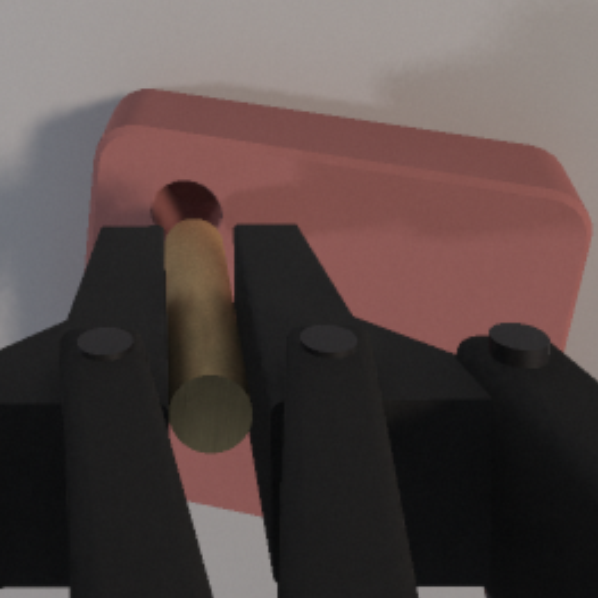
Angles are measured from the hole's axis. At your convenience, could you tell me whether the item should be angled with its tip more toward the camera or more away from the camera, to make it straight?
Toward
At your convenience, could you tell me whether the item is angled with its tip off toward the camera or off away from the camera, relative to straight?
Away
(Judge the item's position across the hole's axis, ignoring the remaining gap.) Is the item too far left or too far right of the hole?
right
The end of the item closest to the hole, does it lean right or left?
It leans left.
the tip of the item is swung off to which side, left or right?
left
